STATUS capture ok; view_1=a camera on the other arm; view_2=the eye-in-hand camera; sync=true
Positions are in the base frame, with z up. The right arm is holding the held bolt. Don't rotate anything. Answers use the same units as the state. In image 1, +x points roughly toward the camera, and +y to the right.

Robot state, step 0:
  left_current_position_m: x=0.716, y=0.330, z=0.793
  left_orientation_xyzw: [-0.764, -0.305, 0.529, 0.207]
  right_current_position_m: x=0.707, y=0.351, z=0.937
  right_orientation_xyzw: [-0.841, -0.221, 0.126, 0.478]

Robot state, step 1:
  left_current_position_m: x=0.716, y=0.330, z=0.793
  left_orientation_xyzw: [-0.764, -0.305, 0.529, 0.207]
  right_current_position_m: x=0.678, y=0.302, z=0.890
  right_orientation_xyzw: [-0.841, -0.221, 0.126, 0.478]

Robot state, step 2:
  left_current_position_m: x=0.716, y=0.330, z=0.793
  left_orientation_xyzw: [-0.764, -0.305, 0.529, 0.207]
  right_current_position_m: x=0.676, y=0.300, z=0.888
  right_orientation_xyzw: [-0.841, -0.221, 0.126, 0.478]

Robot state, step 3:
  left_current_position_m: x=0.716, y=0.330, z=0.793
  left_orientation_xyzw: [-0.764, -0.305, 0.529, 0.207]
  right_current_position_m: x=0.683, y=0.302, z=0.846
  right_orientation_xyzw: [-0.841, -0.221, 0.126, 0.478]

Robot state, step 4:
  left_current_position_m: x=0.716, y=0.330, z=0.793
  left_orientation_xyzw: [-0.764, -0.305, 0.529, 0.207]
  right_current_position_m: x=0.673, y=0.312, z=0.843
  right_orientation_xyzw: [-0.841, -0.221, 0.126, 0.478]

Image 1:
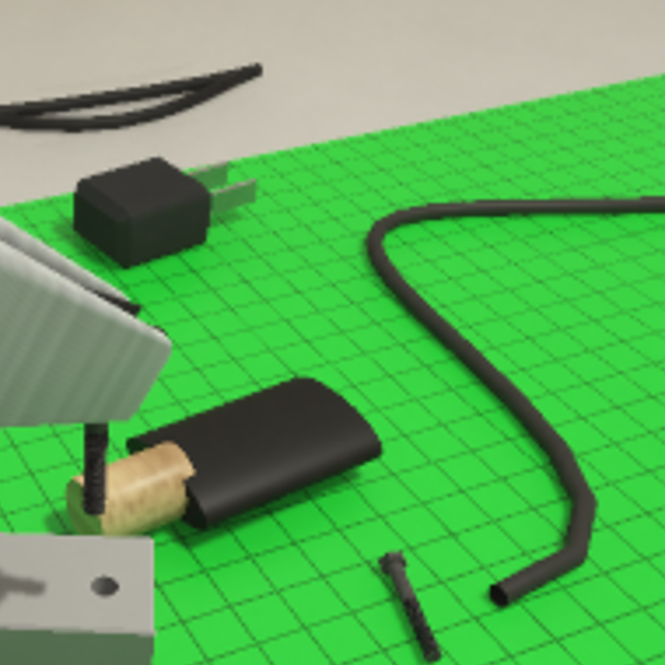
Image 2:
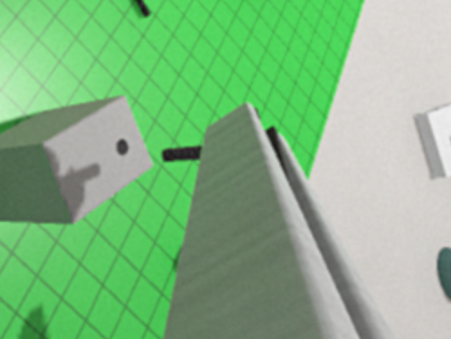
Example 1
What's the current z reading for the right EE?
0.843 m

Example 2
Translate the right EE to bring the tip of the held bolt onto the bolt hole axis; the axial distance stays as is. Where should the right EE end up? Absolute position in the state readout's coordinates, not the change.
x=0.671, y=0.314, z=0.843

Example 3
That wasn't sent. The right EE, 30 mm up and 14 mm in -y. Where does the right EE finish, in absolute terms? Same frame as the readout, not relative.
x=0.673, y=0.298, z=0.873
